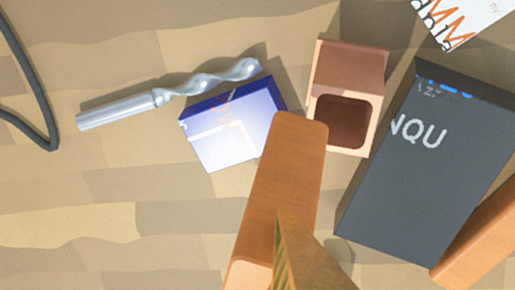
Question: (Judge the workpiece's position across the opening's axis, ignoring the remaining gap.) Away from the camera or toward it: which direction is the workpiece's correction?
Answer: Away from the camera.

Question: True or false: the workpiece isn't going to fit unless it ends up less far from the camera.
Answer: False

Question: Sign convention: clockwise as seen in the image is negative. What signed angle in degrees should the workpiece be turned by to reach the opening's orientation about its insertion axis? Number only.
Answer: 8

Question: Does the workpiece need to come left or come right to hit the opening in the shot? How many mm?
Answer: Right, 16.1 mm

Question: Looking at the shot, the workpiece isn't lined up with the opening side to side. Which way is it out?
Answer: Left

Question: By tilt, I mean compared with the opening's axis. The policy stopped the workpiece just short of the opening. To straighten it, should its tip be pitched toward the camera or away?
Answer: Its tip should be pitched away from the camera.

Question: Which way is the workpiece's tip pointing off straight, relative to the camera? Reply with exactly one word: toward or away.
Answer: toward
